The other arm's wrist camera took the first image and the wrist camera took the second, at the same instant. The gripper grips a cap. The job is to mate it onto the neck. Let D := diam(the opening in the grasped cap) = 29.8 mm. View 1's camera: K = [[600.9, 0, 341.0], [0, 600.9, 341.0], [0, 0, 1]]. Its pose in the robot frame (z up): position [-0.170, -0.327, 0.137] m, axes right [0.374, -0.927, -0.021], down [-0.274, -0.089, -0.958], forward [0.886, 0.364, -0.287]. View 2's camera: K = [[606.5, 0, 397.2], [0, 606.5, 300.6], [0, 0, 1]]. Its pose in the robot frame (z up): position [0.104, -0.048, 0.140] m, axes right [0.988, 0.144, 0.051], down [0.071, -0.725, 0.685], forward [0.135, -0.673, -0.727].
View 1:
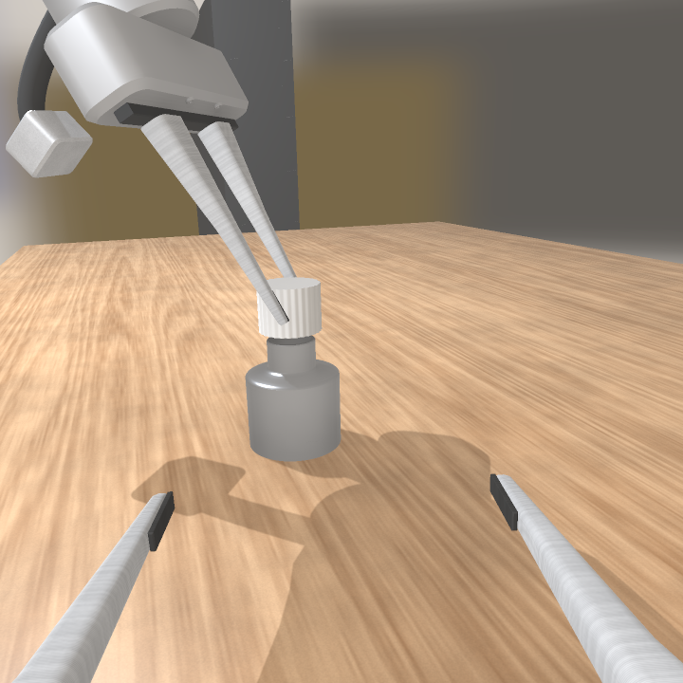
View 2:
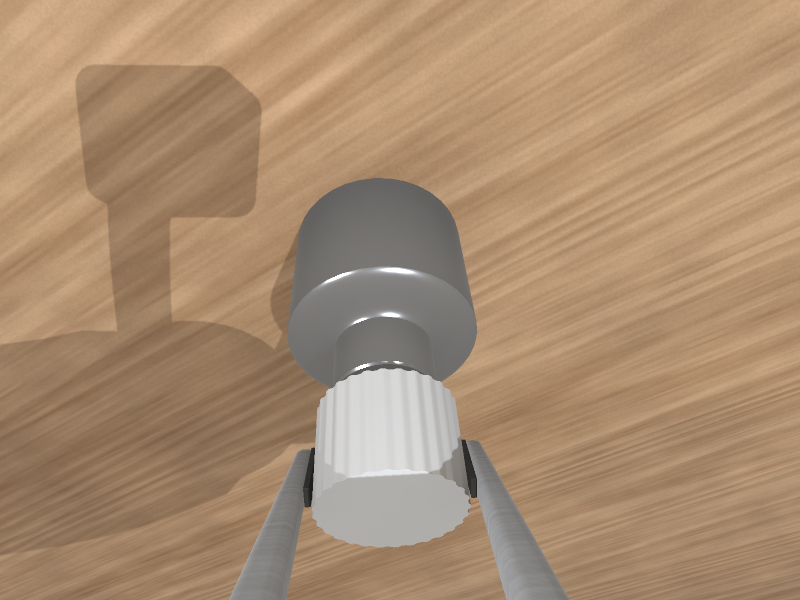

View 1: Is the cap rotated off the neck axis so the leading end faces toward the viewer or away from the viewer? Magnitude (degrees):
0°
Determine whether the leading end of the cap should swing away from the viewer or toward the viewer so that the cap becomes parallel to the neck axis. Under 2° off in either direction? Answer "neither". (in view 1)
neither
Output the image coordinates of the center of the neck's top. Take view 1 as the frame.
[290, 338]
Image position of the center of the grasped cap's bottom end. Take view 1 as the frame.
[290, 329]
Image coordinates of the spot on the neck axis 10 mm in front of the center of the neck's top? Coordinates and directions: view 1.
[290, 321]
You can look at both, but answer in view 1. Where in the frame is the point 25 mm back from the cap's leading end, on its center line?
[288, 286]
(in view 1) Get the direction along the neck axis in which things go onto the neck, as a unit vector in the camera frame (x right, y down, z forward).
[0.02, 0.96, 0.29]
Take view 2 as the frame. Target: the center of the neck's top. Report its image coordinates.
[385, 397]
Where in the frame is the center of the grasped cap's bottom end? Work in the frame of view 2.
[387, 413]
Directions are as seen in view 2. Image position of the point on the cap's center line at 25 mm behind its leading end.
[391, 503]
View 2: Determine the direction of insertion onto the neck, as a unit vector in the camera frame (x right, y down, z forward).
[-0.05, -0.68, 0.73]
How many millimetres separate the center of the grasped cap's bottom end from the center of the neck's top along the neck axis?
5.2 mm
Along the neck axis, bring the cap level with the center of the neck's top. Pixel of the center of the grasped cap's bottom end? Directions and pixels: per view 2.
[386, 397]
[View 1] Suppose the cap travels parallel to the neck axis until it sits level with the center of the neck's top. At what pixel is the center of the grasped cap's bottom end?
[290, 338]
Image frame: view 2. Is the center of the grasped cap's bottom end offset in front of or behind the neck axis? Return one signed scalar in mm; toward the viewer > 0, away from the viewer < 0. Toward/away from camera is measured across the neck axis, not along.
0.1
